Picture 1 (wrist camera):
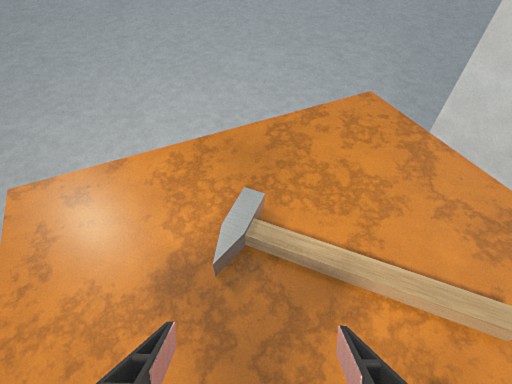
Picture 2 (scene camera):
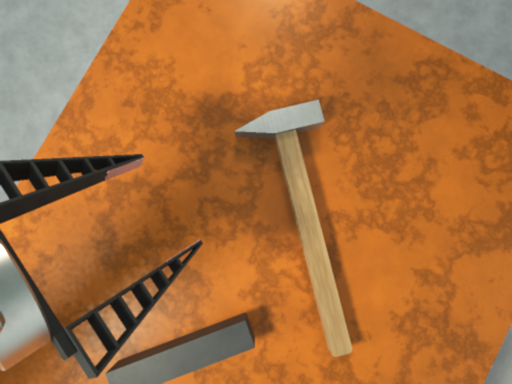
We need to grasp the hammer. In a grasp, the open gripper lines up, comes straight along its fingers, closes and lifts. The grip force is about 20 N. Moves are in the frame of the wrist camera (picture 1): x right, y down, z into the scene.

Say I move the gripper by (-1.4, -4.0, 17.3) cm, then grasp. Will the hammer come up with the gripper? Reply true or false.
false

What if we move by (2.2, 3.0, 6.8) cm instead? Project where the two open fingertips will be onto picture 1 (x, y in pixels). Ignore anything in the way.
(233, 330) and (341, 333)
